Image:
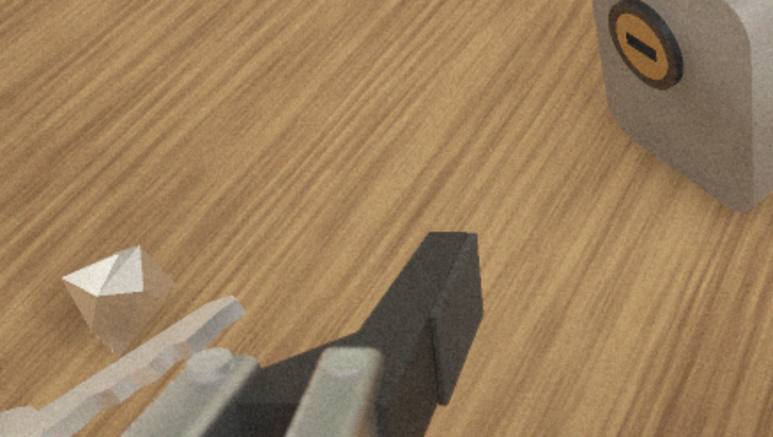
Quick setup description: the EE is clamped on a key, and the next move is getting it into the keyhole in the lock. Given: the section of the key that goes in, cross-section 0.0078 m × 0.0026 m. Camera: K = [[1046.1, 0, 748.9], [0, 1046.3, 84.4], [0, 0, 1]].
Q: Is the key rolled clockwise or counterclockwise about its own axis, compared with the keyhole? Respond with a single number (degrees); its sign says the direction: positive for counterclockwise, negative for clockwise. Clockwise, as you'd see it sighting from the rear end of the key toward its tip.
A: 25

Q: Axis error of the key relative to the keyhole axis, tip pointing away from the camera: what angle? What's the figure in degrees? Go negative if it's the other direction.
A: -1

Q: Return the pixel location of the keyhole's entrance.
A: (641, 46)

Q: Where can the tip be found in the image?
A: (239, 304)

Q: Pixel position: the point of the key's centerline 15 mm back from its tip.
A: (135, 371)

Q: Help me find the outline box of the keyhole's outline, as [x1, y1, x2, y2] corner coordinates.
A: [625, 31, 657, 63]

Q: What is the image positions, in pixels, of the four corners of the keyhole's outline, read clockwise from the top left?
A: (625, 31), (656, 50), (657, 63), (627, 43)

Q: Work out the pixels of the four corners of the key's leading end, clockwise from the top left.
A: (232, 294), (236, 299), (246, 313), (241, 309)

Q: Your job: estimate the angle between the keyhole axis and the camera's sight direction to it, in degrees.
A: 62

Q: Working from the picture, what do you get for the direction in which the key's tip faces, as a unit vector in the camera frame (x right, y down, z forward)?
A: [0.69, -0.50, 0.52]

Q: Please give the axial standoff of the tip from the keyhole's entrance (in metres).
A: 0.0775

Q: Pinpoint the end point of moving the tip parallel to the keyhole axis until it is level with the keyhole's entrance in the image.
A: (639, 43)

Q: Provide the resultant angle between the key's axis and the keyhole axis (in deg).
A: 1
